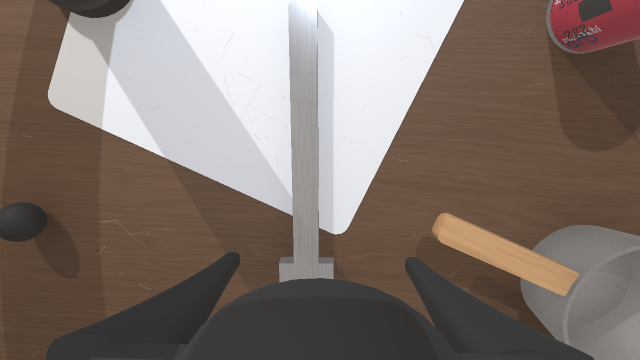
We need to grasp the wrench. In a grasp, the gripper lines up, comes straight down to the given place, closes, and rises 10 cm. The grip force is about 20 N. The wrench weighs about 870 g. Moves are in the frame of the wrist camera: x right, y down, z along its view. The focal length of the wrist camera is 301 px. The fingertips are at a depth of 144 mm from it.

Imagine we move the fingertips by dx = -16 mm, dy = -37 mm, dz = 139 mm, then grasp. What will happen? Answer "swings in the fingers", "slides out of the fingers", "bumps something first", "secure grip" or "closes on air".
secure grip

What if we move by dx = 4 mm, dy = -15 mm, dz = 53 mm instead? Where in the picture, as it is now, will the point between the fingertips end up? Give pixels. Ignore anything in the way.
[328, 216]

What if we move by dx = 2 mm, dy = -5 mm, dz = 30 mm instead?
[325, 238]
